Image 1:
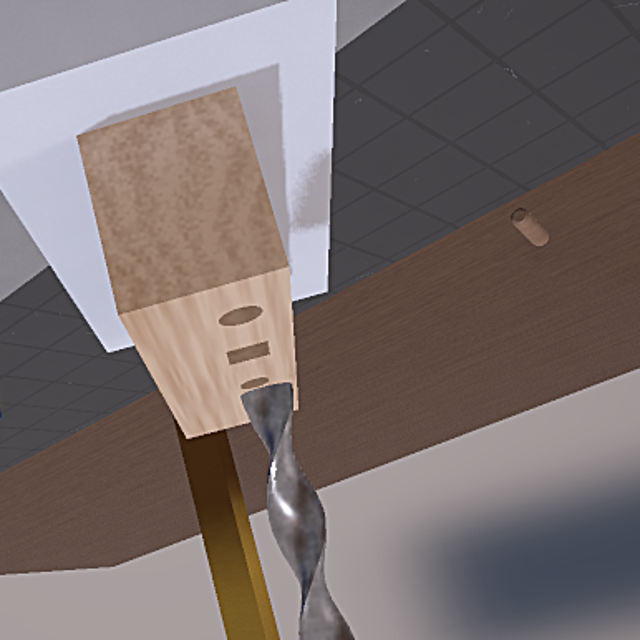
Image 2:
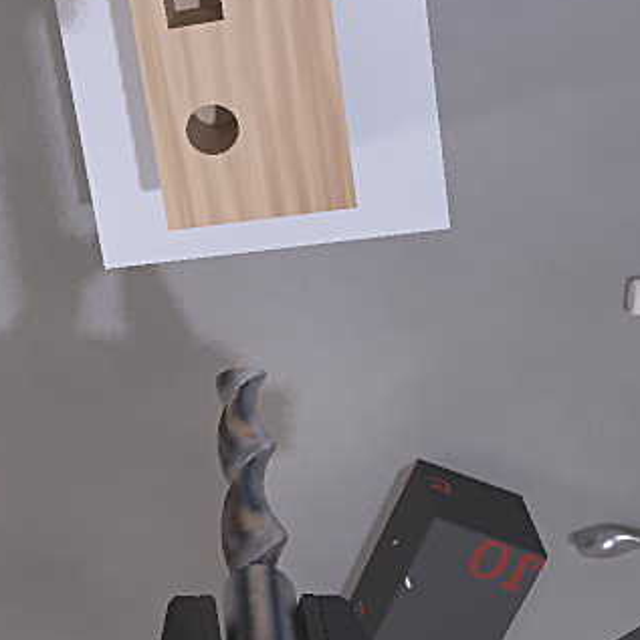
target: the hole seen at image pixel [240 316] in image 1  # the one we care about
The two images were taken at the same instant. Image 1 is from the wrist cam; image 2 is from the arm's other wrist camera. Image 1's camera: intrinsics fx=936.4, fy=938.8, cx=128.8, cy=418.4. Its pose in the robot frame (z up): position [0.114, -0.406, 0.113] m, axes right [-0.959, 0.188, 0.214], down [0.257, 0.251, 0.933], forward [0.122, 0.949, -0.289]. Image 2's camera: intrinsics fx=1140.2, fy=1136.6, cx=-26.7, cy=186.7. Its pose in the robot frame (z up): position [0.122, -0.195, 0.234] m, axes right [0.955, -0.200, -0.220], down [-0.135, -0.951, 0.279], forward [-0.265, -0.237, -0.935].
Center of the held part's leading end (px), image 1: (266, 390)
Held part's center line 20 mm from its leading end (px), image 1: (297, 519)
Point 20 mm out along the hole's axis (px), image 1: (267, 414)
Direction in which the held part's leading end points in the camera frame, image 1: [-0.17, -0.92, 0.34]
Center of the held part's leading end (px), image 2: (240, 377)
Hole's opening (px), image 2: (212, 129)
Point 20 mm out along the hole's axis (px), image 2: (209, 161)
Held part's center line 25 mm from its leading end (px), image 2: (248, 471)
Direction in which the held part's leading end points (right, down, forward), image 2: [0.18, -0.33, 0.93]
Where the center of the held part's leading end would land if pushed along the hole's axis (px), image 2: (241, 314)
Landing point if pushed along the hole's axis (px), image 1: (225, 241)
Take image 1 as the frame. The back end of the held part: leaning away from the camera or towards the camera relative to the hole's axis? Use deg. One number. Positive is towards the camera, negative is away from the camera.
+4
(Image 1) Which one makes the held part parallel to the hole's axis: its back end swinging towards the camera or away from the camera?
Away
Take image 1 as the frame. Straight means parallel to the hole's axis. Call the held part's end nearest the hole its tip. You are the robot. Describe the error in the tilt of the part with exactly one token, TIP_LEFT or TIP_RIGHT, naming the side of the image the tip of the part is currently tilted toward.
TIP_RIGHT
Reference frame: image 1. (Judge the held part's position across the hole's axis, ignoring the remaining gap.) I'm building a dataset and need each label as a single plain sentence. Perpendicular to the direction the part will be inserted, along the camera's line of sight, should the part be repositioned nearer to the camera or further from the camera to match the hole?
It should be repositioned further from the camera.
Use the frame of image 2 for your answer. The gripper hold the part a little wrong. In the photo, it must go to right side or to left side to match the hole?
Left side
